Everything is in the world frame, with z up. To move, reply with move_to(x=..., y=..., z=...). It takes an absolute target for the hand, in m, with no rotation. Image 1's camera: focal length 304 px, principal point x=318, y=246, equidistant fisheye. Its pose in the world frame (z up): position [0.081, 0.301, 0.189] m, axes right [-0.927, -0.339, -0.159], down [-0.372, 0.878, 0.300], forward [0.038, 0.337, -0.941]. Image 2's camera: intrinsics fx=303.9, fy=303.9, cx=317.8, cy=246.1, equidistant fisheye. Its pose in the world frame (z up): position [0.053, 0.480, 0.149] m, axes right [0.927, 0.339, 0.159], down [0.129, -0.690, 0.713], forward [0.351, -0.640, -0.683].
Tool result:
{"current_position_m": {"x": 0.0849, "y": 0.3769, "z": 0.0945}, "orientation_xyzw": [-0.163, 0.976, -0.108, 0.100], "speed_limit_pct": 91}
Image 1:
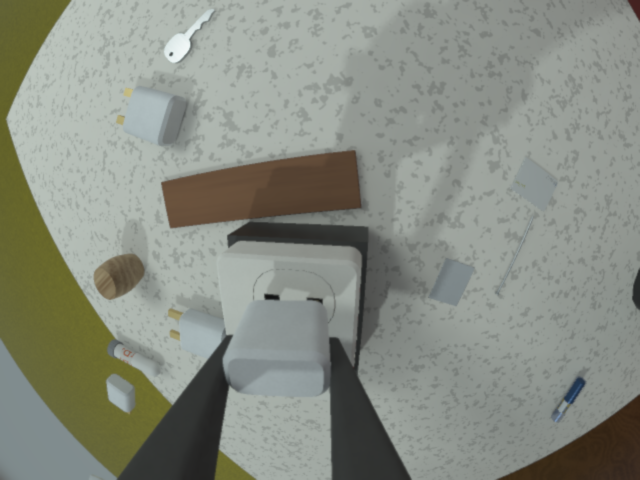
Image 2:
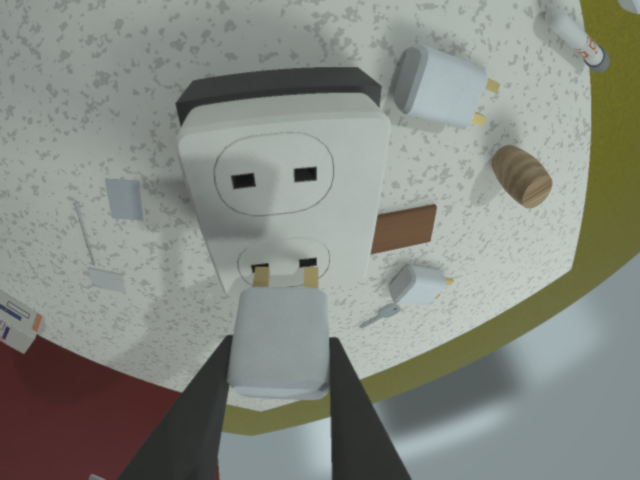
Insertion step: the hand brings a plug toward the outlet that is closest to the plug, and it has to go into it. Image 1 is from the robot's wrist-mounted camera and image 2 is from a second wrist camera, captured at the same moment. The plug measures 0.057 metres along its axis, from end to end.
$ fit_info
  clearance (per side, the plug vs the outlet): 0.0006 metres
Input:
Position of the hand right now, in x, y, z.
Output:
{"x": 0.0849, "y": 0.3769, "z": 0.0945}
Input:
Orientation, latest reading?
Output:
[-0.163, 0.976, -0.108, 0.100]
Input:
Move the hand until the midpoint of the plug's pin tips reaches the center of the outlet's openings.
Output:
move_to(x=0.0839, y=0.3764, z=0.0921)
